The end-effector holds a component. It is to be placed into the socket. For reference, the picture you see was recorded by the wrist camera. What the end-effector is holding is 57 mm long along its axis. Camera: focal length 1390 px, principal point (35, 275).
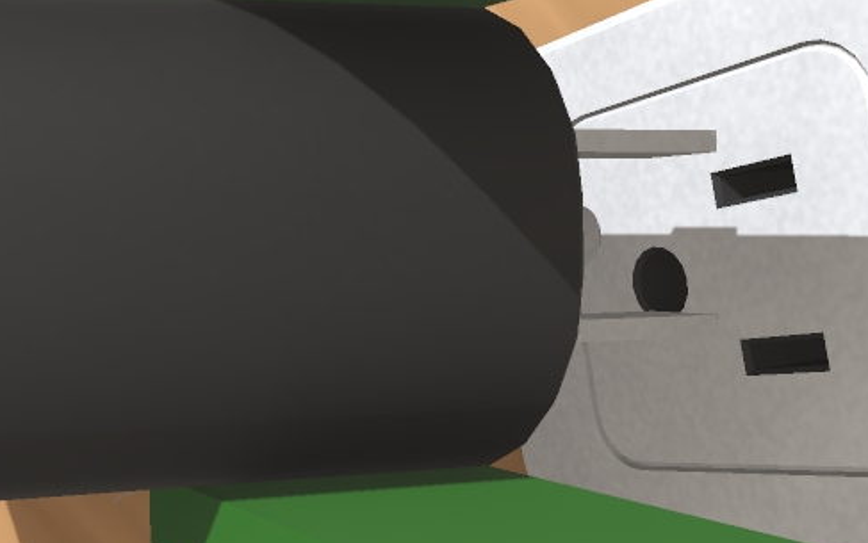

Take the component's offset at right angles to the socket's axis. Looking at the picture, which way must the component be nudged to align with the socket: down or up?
Down

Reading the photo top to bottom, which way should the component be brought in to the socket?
Toward the bottom

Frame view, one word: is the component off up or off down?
up

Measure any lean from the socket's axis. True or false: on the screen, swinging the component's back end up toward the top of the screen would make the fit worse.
True

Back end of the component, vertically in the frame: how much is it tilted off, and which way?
5.1°, up

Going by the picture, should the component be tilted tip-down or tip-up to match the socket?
tip-up

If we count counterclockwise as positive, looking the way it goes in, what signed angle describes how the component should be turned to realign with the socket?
7.2°

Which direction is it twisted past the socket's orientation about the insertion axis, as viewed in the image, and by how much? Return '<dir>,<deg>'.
clockwise,7.2

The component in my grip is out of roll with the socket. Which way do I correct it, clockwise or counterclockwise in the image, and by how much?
Counterclockwise, by 7.2°.
